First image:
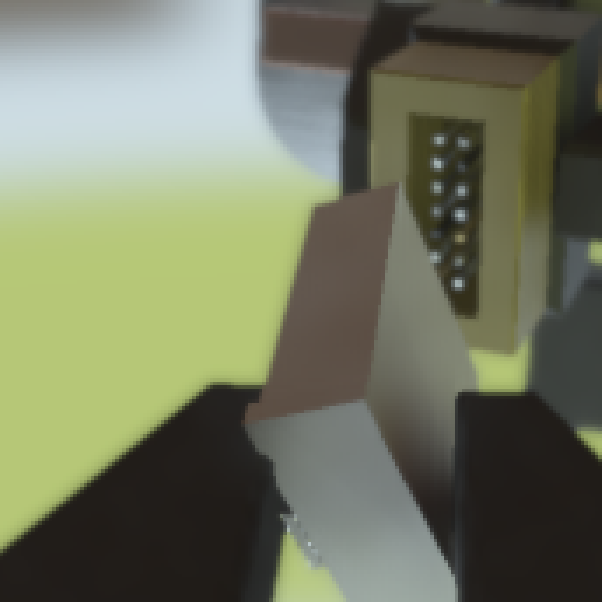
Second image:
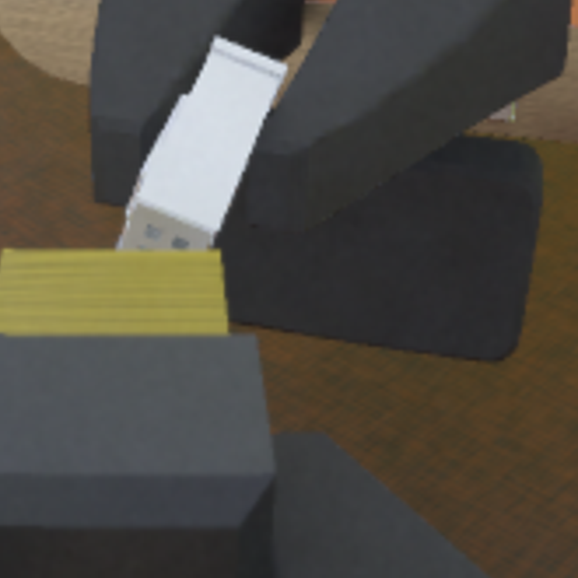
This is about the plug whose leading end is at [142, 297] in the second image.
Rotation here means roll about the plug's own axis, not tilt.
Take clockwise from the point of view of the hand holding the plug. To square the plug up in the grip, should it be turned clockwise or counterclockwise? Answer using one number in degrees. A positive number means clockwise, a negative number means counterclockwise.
20

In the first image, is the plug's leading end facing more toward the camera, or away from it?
away
